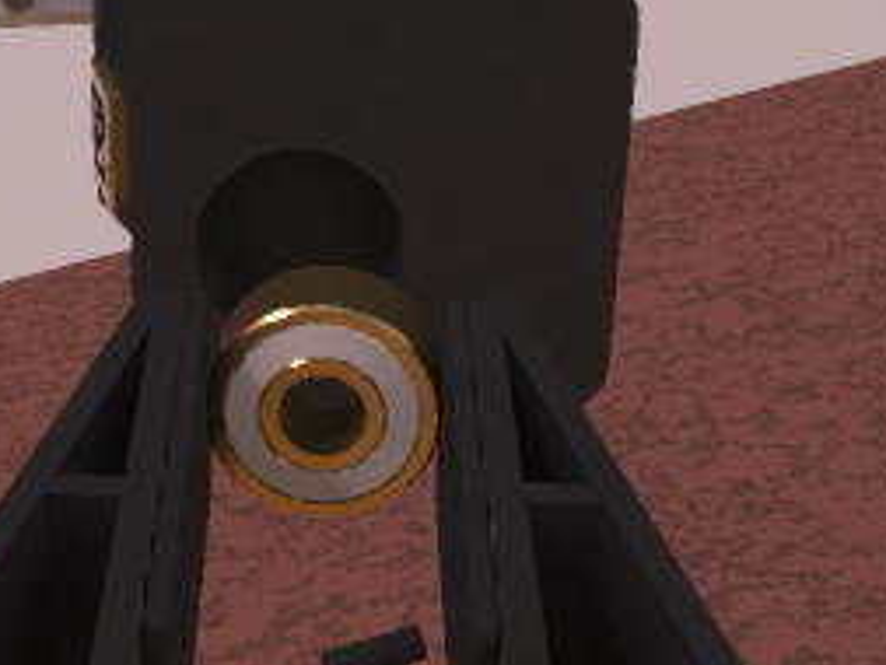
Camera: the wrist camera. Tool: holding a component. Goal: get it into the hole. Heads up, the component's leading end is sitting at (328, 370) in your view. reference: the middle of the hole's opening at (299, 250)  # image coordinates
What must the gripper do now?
Swing the component's rear end 3° right, pivoting on its leading end. Move the component 2.5 mm left and 0.7 mm to the near side. Then slide it straight in.
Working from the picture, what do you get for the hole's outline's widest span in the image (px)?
211 px
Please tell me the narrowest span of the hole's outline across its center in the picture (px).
196 px
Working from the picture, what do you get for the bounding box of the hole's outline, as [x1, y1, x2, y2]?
[194, 150, 405, 346]
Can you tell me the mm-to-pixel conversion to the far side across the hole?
11.5
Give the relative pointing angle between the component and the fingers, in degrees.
5°
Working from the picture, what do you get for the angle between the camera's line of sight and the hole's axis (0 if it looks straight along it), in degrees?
22°
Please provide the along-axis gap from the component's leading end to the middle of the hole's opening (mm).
21.3 mm
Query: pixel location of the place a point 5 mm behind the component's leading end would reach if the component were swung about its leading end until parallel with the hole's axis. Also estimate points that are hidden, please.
(328, 401)
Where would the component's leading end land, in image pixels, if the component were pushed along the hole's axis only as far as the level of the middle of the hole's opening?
(330, 259)
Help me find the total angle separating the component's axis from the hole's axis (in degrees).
3°
